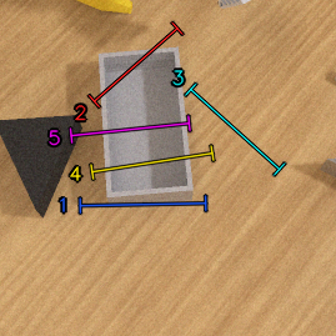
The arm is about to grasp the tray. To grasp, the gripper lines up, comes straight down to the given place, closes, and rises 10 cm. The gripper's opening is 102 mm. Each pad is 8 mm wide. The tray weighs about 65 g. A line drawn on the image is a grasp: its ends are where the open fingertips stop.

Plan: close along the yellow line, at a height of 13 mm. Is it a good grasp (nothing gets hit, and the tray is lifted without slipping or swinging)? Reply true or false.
true
